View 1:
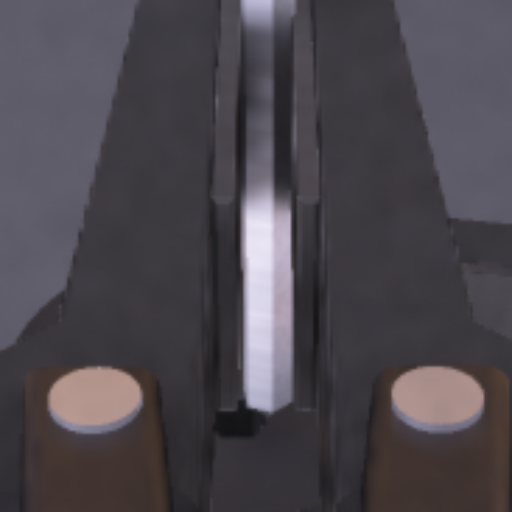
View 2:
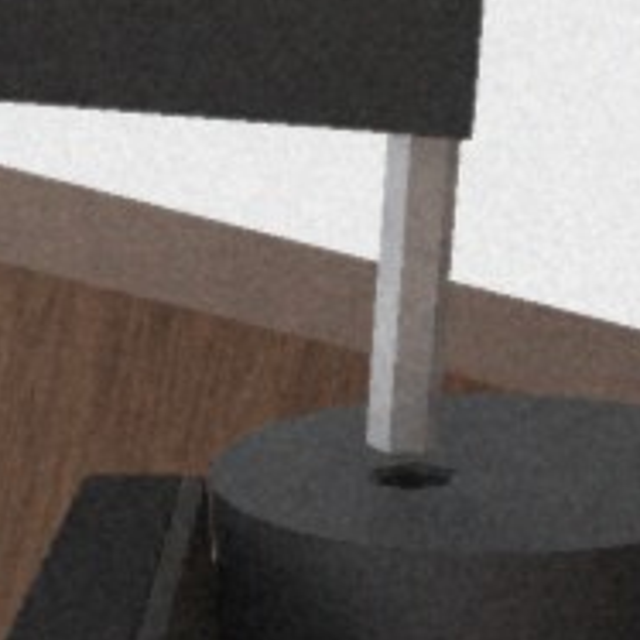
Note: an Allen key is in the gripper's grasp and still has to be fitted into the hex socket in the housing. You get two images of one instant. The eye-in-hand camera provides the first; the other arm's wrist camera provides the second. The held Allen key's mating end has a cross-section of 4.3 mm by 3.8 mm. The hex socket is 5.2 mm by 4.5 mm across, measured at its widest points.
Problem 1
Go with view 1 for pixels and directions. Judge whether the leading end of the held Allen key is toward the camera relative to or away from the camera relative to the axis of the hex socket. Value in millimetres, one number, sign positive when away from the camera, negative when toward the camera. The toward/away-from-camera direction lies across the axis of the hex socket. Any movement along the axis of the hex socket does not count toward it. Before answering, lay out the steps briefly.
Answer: View 1: tip at [267, 398], hex socket at [237, 414]
View 2: tip at [401, 449], hex socket at [413, 475]
Let g be the gap along the axis, d the offset away from view 1's camera, and s the offset to the right in view 1
s ≈ 2.6 mm
In view 1 it looks 1.3 mm out along the axis: 0.71 g + 0.7 d - 0.01 s = 1.3
In view 2 it looks -0.7 mm across the axis (right is positive): 1.0 d - 0.02 s = -0.7
Solving: g = 2.5 mm, d = -0.6 mm
Answer: -0.6

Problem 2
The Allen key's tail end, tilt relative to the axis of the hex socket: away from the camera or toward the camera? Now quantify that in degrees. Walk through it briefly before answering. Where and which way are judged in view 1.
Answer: If it were straight, the Allen key would be seen about 46° from end-on
It's seen about 51° from end-on
Its tail end leans 51 - 46 = 5° away from the camera, so its tip points toward the camera
Answer: 5° away

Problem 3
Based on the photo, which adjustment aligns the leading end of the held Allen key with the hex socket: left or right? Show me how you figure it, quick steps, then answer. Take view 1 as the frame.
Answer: Tip at [267, 398], hex socket at [237, 414]
Gap along the axis ≈ 2.5 mm
Pushed straight in, it lands at [267, 419]
Its miss has a component of 30.7 px right
Scale that way ≈ 11.59 px/mm
Offset = 30.7 / 11.59 = 2.6 mm
Answer: Left

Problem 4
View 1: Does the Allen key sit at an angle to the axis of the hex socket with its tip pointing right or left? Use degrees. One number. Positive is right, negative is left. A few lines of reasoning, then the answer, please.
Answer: Tip at [267, 398]
30 mm back along its center line: [267, 90]
If it were straight, that would be at [265, 108]
The difference has a component of 2.6 px right
At about 13.2 px/mm, that's 2.6 / 13.2 = 0.2 mm
Its tail end leans asin(0.2 / 30) = 0° that way
Answer: 0

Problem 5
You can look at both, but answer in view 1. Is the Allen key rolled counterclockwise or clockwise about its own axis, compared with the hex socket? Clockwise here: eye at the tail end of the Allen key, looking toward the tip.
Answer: Clockwise

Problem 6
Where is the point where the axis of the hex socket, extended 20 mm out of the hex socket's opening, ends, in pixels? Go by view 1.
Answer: [233, 233]

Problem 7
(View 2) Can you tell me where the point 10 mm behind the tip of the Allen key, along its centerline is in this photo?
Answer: [413, 285]

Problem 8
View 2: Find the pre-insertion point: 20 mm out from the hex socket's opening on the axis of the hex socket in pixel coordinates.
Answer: [409, 148]

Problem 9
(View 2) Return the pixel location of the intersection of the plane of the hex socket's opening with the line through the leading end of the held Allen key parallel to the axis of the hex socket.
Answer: [402, 488]

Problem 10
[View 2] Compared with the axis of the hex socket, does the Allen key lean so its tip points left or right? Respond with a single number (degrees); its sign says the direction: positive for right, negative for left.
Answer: -5

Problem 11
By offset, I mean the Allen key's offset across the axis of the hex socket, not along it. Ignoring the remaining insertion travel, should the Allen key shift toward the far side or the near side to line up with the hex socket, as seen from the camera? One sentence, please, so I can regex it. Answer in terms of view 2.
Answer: It should shift toward the far side.
